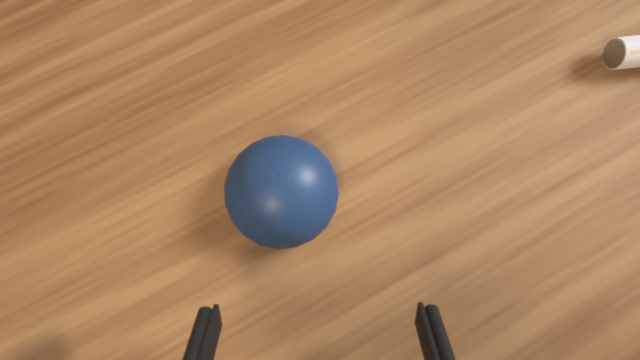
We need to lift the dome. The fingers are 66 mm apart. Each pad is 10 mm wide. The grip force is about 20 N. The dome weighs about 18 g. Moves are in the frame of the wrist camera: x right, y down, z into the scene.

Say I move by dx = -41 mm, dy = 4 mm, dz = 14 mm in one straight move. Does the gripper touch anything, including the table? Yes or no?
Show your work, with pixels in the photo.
Path of the gripper's tip: [318, 313] to [208, 310]
Height above the table: 26 mm to 12 mm
Nothing is in the way.
Answer: No

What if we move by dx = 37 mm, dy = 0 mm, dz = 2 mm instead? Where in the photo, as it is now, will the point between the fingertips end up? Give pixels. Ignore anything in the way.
[425, 311]
